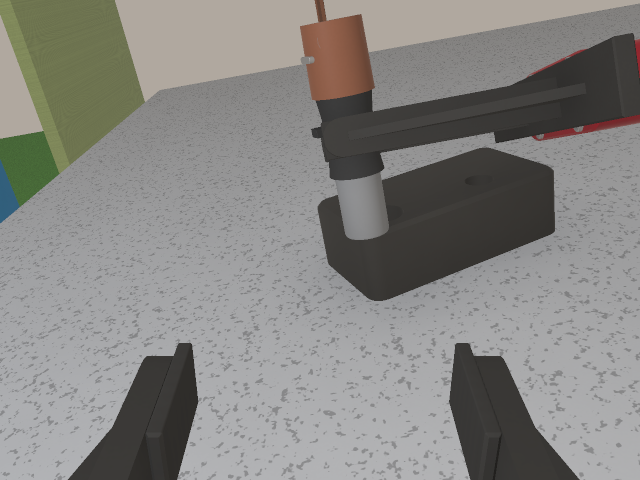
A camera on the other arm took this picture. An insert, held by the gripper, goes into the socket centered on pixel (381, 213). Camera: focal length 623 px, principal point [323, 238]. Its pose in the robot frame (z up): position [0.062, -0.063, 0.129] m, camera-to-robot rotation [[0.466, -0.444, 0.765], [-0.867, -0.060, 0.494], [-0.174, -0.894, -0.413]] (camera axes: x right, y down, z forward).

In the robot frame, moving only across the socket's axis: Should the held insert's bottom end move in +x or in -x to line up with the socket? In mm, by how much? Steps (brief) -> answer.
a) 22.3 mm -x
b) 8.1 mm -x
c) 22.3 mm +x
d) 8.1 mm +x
Move right ≈ 6.6 mm, along [0.46, -0.89, 0.00]
Move away from the camera ≈ 21.7 mm, along [0.89, 0.46, 0.00]
x: 6.6 × 0.46 + 21.7 × 0.89 = 22.3 mm
Answer: c
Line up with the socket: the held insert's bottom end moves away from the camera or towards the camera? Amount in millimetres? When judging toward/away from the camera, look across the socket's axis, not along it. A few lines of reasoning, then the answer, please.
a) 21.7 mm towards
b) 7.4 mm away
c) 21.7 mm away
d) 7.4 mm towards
Leading end at [367, 232], socket at [381, 213]
Gap along the axis ≈ 3.0 mm
Pushed straight in, it lands at [368, 239]
Its miss has a component of 22.8 px towards the camera
Scale that way ≈ 1.05 px/mm
Offset = 22.8 / 1.05 = 21.7 mm
Answer: c
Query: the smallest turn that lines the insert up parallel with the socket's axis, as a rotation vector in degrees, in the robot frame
[3, -4, 0]
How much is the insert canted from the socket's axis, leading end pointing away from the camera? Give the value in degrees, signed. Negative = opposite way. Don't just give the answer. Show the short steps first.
If it were straight, the insert would be seen about 65° from end-on
It's seen about 71° from end-on
Its top leans 71 - 65 = 6° away from the camera, so its leading end points towards the camera
Answer: -6
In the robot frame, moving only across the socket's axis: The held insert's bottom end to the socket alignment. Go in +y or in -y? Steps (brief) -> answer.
Move right ≈ 6.6 mm, along [0.46, -0.89, 0.00]
Move away from the camera ≈ 21.7 mm, along [0.89, 0.46, 0.00]
y: 6.6 × -0.89 + 21.7 × 0.46 = 4.1 mm
Answer: +y
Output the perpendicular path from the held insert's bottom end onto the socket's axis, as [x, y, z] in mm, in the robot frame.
[22.3, 4.2, 0.0]
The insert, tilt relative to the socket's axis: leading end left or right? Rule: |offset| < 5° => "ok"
ok
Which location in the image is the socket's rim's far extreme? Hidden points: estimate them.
[380, 205]
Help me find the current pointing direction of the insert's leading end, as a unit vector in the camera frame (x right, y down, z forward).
[0.19, 0.93, 0.33]
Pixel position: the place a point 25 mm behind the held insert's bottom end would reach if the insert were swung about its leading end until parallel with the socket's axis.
[357, 168]
